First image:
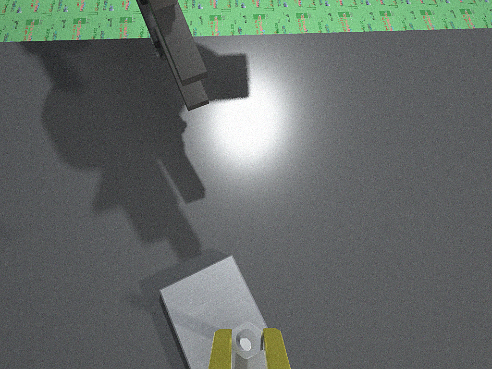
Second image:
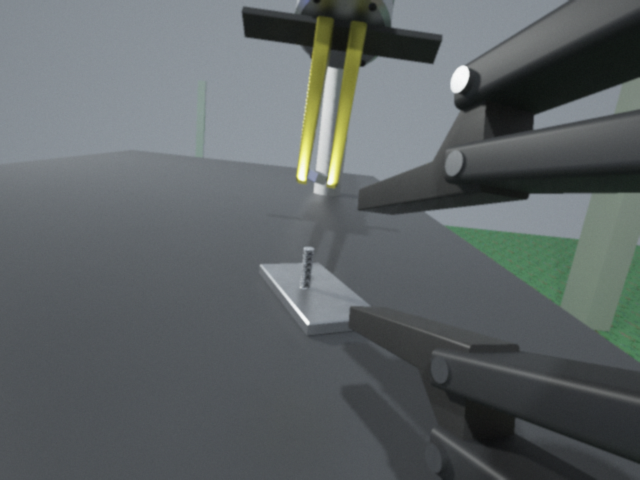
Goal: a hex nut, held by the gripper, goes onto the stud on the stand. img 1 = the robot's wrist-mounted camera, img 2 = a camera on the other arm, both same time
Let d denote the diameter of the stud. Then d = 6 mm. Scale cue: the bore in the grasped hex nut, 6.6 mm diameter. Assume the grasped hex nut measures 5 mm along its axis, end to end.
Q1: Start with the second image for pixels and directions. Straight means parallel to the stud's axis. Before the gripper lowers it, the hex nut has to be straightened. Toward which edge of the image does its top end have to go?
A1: Left
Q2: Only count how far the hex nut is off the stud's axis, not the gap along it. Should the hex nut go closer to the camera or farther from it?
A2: Farther
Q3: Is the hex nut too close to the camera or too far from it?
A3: Too close
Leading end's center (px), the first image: (249, 340)
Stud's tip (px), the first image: (244, 345)
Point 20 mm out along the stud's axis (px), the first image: (246, 345)
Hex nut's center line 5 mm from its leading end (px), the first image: (245, 339)
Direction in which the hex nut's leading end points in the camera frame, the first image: [0.22, 0.40, 0.89]
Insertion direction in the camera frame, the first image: [-0.05, 0.41, 0.91]
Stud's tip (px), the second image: (309, 248)
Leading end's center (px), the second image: (315, 181)
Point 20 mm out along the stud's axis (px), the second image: (313, 212)
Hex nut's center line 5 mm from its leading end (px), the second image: (319, 172)
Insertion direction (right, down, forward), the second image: [-0.11, 0.96, 0.25]
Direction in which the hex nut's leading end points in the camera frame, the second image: [-0.37, 0.89, 0.25]
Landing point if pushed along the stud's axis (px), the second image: (308, 249)
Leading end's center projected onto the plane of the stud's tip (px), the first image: (244, 341)
